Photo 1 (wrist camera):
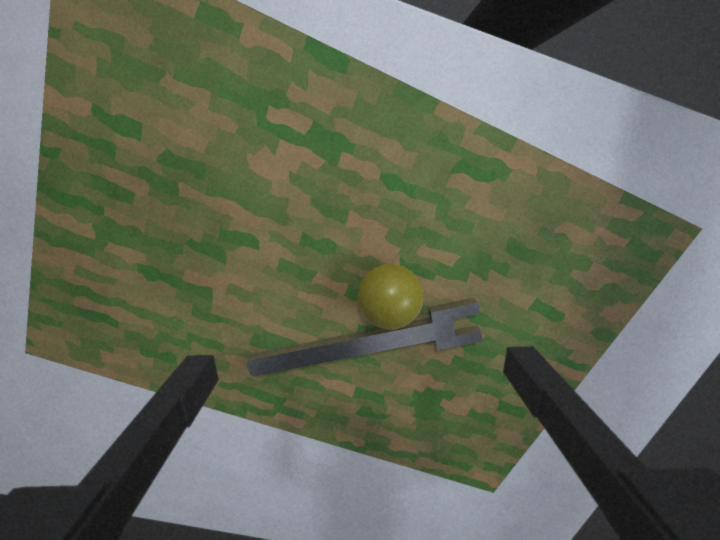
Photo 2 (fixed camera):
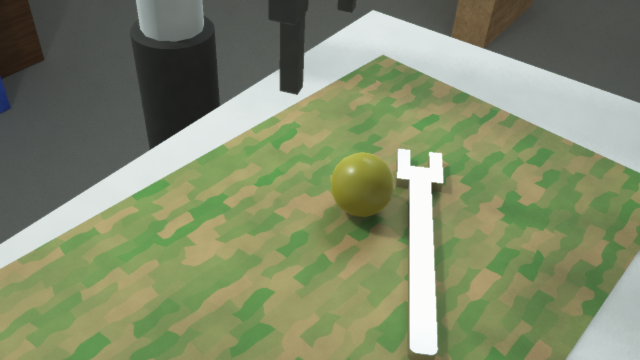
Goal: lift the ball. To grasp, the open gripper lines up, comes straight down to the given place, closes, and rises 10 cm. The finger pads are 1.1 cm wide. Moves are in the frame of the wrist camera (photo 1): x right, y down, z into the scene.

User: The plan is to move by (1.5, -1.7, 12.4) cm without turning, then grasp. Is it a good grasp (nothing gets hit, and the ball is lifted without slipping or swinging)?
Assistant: Yes

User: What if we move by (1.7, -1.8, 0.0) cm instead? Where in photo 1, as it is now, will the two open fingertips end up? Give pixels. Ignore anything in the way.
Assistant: (264, 316) and (552, 308)

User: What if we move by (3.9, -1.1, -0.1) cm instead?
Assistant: (328, 335) and (618, 328)

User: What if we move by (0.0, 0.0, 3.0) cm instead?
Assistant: (246, 346) and (474, 340)

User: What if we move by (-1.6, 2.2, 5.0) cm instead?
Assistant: (230, 379) and (428, 373)

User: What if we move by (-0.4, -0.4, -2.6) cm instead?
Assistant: (159, 381) and (535, 371)

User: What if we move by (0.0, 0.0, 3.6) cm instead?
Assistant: (251, 343) and (469, 337)

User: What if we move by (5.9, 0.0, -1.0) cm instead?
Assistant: (388, 376) and (703, 368)

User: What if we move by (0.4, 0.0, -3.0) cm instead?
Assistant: (176, 404) and (574, 393)
